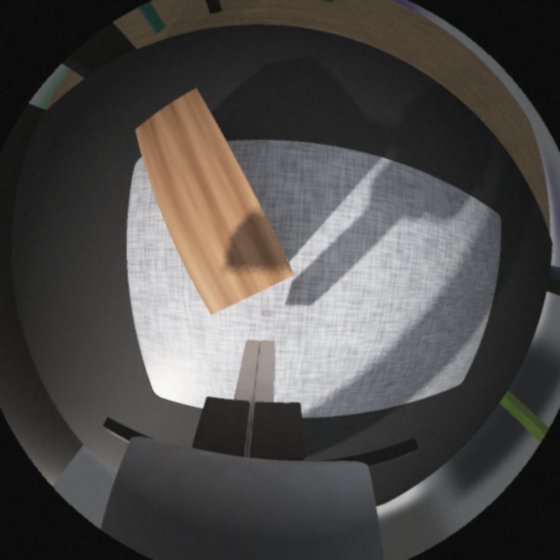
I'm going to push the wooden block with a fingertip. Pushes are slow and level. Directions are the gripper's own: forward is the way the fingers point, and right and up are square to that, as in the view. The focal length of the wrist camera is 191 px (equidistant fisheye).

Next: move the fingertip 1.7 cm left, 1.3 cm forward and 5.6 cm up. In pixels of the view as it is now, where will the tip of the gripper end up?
(227, 244)

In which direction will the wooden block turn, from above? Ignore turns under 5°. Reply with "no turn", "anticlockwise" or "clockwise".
no turn

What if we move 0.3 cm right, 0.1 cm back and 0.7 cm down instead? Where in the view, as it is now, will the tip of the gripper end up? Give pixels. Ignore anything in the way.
(265, 356)

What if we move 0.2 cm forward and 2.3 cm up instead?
(259, 311)

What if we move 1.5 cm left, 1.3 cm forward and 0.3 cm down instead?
(240, 334)
